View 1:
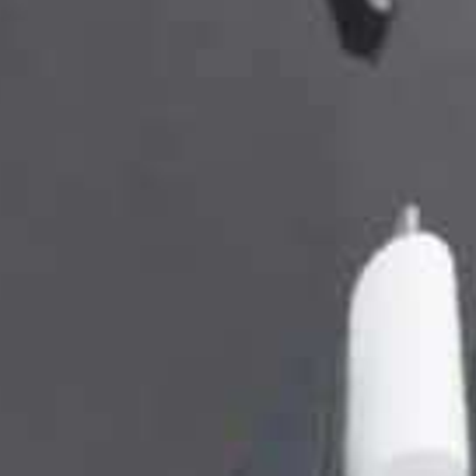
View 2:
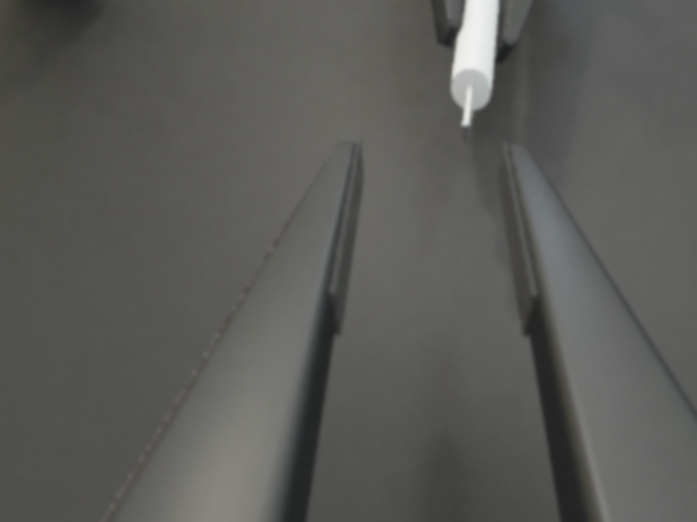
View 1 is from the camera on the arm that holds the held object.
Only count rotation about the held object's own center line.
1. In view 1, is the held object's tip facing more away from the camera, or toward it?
Away
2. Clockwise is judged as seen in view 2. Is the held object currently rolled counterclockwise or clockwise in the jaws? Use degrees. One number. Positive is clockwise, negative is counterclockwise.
-21.3
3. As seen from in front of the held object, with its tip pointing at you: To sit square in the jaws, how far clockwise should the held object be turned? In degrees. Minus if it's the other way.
21.3
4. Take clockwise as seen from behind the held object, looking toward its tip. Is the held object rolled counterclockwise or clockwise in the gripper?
Clockwise
